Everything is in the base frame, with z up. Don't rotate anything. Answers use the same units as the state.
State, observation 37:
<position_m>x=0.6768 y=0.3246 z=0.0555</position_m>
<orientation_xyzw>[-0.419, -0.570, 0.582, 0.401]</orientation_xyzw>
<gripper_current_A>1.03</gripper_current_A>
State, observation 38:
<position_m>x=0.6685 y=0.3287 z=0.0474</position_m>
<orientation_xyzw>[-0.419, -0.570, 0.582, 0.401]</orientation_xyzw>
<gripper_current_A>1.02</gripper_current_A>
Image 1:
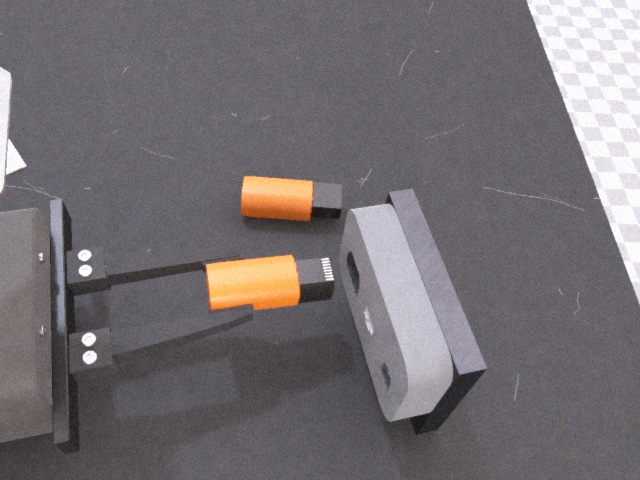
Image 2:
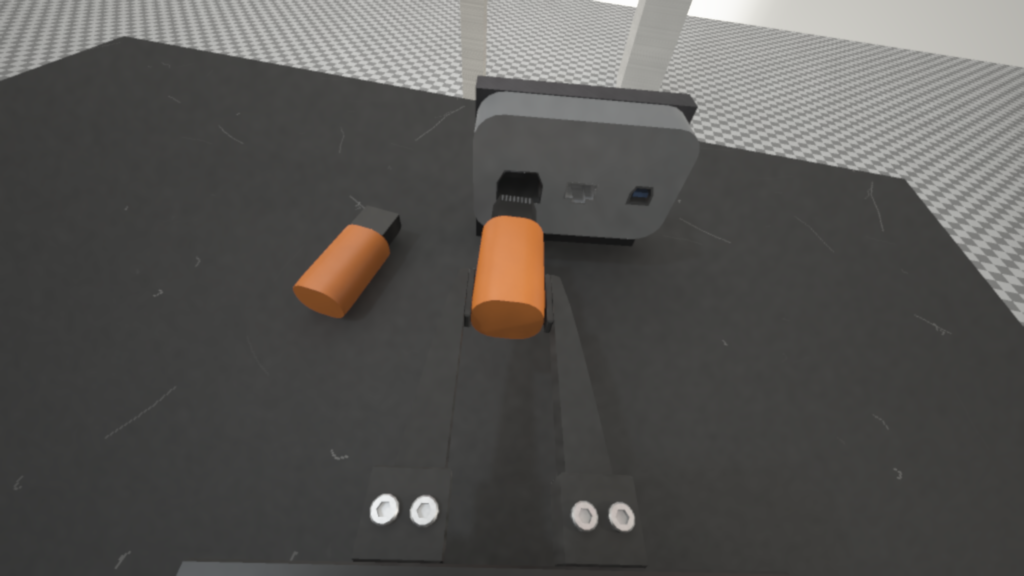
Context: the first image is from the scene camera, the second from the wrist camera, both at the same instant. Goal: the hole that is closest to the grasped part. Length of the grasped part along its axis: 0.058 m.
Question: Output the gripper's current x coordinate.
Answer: 0.6685

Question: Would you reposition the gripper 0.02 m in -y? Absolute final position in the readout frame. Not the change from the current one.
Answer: x=0.6685 y=0.3087 z=0.0474

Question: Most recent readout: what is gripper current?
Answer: 1.02 A

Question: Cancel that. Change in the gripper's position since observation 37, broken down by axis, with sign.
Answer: x=-0.0083 y=0.0041 z=-0.0081
